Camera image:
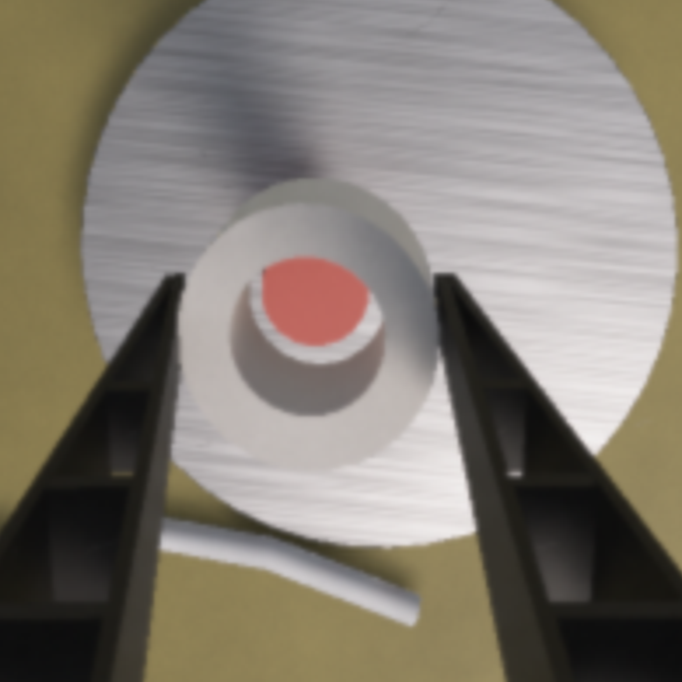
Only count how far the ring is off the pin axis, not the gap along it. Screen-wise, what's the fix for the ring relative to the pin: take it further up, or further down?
Take it further down on the screen.
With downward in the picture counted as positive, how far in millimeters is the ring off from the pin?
-5.7 mm
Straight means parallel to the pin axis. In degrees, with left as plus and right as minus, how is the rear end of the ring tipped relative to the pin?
+6°
